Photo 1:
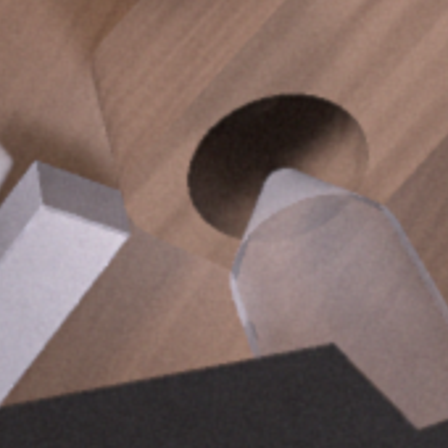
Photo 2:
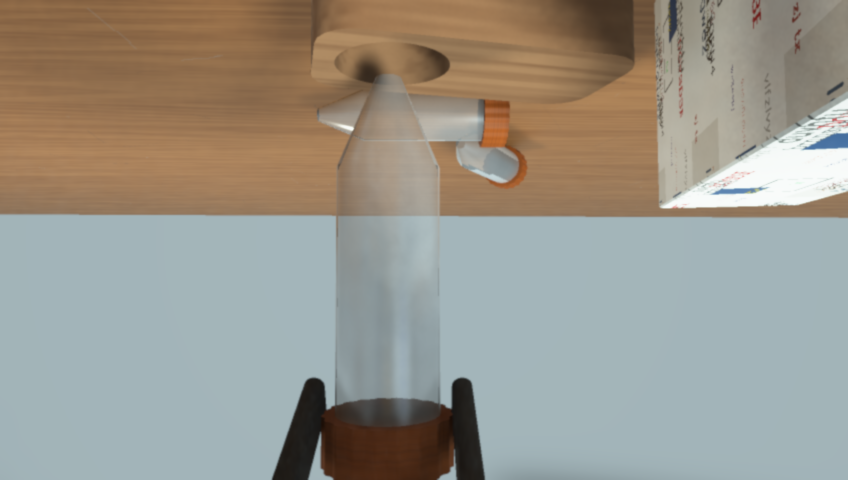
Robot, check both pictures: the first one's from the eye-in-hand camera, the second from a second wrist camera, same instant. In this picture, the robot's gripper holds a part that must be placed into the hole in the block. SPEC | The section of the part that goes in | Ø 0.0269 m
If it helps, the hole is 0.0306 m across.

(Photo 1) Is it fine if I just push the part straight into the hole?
Yes. It's lined up and straight, so slide it straight in.
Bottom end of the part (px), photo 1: (284, 185)
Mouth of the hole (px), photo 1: (281, 169)
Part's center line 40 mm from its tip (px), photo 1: (350, 328)
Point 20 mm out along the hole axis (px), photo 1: (312, 233)
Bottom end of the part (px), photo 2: (388, 78)
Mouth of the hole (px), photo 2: (392, 65)
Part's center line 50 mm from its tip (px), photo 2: (388, 267)
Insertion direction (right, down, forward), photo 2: [0.00, -1.00, 0.05]
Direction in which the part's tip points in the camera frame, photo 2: [0.00, -1.00, 0.06]
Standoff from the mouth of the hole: 3.3 mm
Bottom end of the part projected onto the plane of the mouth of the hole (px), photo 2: (388, 66)
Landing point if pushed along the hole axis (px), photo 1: (280, 175)
